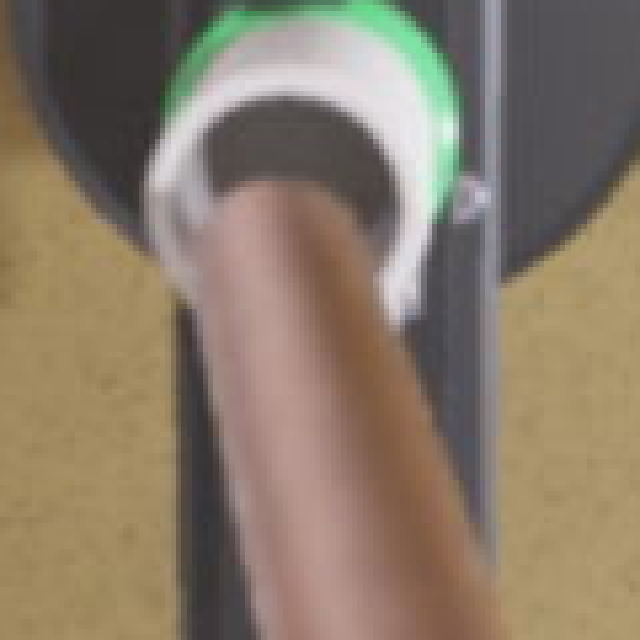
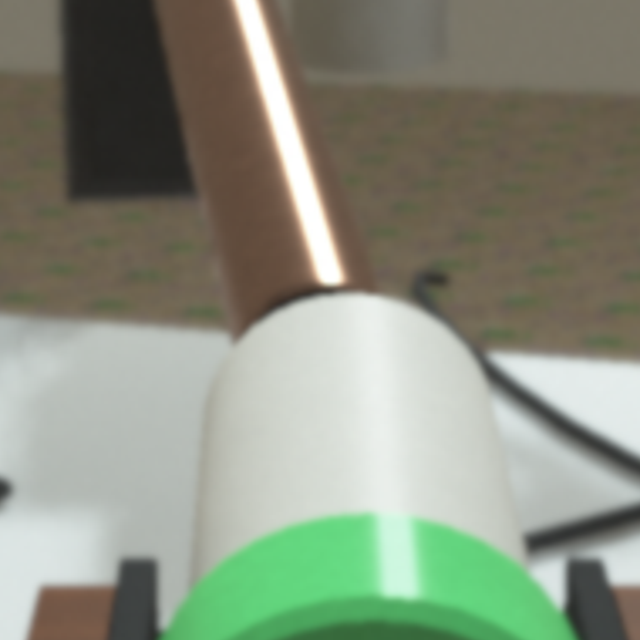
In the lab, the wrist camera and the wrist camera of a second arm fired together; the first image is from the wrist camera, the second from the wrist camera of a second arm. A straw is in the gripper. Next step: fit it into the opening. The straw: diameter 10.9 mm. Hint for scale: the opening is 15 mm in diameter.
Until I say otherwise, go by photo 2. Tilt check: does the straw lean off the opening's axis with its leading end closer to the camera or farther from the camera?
Farther

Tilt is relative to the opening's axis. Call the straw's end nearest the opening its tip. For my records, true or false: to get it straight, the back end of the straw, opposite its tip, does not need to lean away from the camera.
False

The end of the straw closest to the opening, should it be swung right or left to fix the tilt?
It should be swung left.

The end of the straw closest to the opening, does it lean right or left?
It leans right.

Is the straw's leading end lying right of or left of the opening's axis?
Left

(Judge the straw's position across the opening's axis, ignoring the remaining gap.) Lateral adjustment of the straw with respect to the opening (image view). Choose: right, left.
Right

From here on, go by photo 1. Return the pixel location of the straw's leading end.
[279, 267]

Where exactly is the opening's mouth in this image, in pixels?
[286, 209]

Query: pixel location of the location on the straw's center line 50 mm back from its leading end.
[370, 591]

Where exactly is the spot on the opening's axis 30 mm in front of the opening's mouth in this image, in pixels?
[258, 295]

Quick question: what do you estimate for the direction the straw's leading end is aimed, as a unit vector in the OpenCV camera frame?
[-0.12, -0.38, 0.92]

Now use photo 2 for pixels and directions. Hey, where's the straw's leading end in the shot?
[317, 352]

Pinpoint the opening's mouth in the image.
[348, 428]

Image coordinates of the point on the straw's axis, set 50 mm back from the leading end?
[232, 60]

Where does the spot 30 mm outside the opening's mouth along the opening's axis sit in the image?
[337, 258]

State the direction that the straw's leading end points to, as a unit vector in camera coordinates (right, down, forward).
[0.11, 0.45, -0.89]

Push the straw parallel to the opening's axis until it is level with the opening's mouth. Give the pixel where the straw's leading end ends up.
[320, 426]

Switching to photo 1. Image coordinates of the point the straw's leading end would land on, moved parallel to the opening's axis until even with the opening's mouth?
[289, 236]
